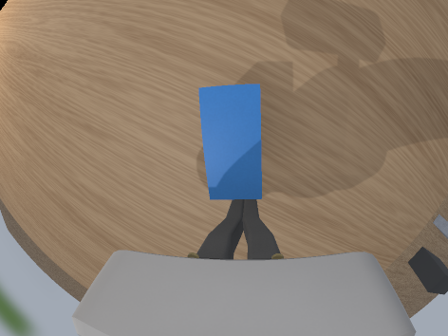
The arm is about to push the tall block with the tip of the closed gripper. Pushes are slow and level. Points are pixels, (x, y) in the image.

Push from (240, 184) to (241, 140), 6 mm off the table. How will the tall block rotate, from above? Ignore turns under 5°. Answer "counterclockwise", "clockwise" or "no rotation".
no rotation
